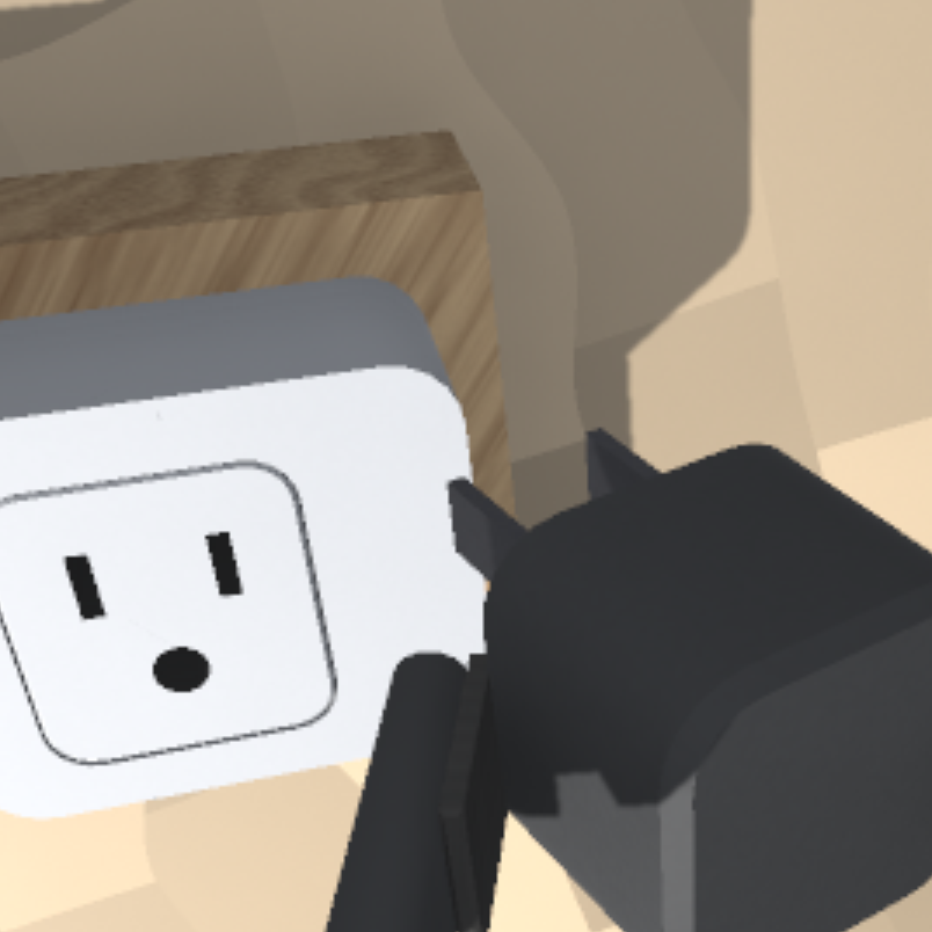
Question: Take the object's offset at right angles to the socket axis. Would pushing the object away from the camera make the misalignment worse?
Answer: No
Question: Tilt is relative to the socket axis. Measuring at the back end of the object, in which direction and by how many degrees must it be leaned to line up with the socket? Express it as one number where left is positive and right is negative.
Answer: +19°
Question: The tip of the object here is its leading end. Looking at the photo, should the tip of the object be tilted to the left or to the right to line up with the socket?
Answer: To the right.
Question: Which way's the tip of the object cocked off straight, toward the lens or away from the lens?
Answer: Toward
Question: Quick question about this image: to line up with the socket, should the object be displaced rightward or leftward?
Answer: It should be displaced leftward.
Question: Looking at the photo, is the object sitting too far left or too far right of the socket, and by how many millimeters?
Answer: Too far right, 32.3 mm
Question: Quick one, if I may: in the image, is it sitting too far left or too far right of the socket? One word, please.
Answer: right
